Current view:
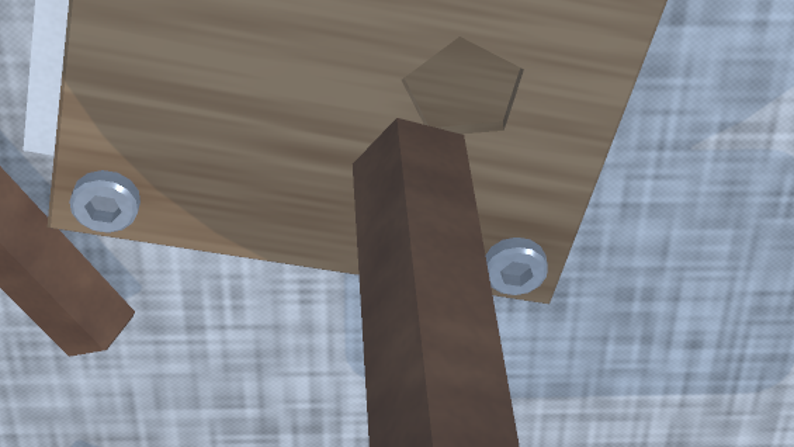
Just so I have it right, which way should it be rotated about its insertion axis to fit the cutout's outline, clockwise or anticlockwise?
Clockwise

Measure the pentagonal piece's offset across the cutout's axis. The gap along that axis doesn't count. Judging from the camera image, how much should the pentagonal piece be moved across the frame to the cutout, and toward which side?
5.2 mm toward the right

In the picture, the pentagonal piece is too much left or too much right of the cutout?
Too much left

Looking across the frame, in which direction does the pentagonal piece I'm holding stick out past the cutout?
To the left.

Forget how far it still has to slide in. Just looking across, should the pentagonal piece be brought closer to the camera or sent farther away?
farther away

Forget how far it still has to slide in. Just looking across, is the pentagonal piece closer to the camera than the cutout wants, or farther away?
closer

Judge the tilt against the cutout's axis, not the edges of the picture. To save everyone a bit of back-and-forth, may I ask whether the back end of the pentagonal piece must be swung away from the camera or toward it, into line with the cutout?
Toward

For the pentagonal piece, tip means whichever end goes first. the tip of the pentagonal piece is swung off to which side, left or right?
left

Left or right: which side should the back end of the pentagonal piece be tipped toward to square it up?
Left

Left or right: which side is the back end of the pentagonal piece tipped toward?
Right
